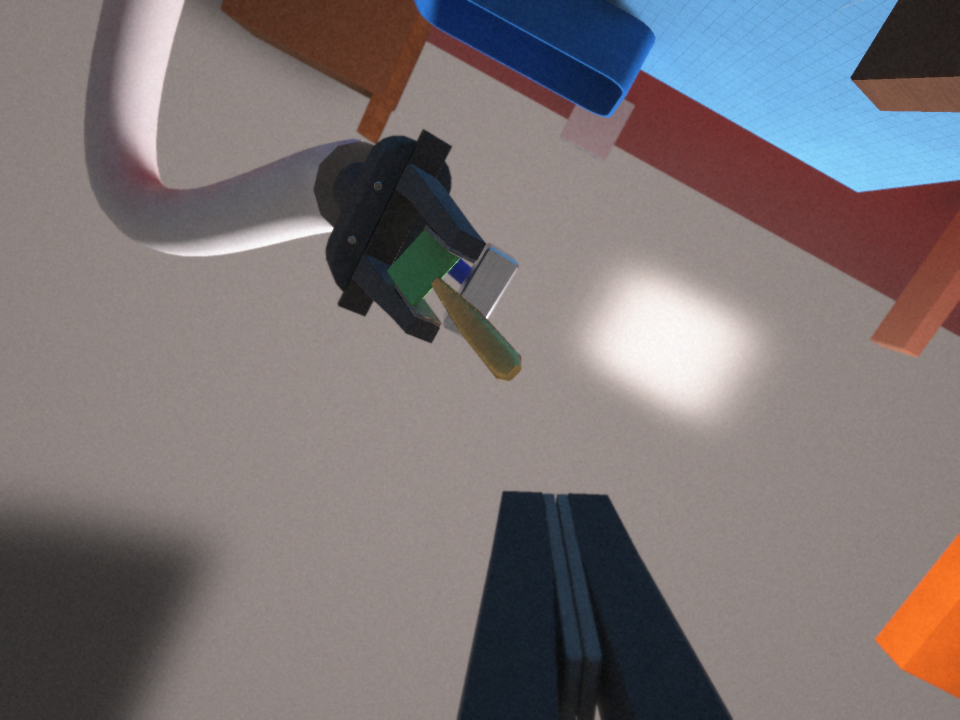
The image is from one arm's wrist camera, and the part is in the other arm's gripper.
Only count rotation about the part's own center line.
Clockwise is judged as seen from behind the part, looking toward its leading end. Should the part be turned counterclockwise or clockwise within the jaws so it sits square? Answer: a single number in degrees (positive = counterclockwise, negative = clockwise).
-16

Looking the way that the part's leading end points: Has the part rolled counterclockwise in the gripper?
Yes
